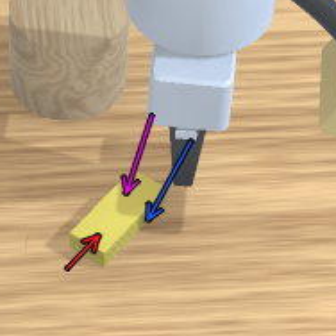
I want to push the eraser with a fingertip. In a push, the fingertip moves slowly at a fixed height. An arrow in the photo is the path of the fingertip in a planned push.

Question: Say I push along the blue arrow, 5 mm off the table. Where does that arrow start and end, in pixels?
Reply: From (191, 140) to (148, 219)

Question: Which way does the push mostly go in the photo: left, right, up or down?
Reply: down

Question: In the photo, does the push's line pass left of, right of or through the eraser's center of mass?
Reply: Right of it

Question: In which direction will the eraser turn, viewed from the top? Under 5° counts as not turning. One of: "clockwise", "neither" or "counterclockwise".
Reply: clockwise
